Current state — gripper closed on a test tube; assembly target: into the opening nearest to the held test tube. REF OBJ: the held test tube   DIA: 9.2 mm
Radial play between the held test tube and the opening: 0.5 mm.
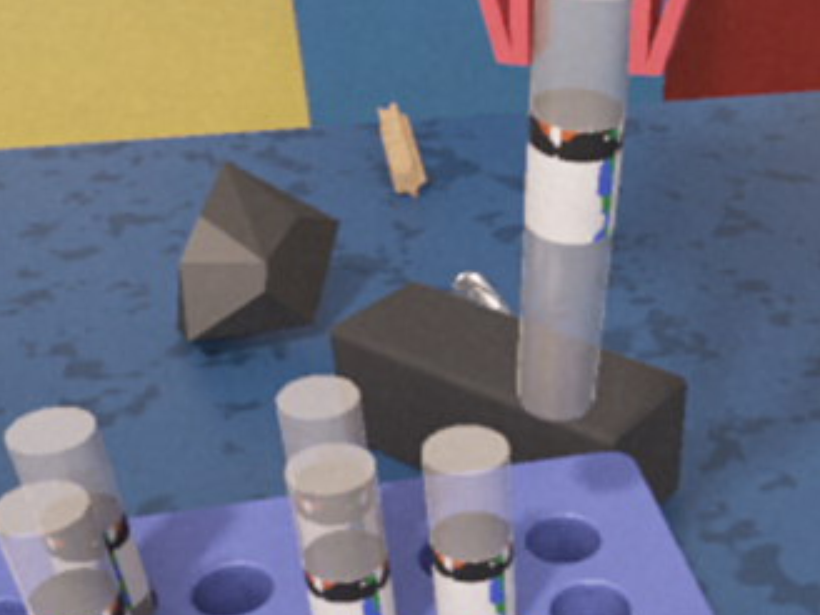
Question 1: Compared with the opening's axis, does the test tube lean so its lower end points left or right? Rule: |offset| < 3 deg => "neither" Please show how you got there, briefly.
Lower end at (555, 399)
30 mm back along its center line: (574, 157)
If it were straight, that would be at (554, 142)
The difference has a component of 19.6 px right
At about 10.0 px/mm, that's 19.6 / 10.0 = 2.0 mm
Its tail end leans asin(2.0 / 30) = 4° that way, so its lower end points left
Answer: Left
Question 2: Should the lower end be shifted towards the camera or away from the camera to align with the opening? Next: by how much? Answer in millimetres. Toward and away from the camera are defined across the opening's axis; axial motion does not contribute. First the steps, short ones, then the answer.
Lower end at (555, 399), opening at (562, 537)
Gap along the axis ≈ 21.7 mm
Pushed straight in, it lands at (556, 542)
Its miss has a component of 4.3 px towards the camera
Scale that way ≈ 4.77 px/mm
Offset = 4.3 / 4.77 = 0.9 mm
Answer: Away, 0.9 mm
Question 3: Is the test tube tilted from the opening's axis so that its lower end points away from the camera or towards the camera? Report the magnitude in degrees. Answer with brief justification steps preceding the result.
If it were straight, the test tube would be seen about 58° from end-on
It's seen about 52° from end-on
Its tail end leans 58 - 52 = 6° towards the camera, so its lower end points away from the camera
Answer: Away, 6 deg
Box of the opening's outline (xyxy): [524, 514, 600, 562]
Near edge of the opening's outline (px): (563, 562)
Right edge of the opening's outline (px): (601, 537)
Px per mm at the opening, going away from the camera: 4.8
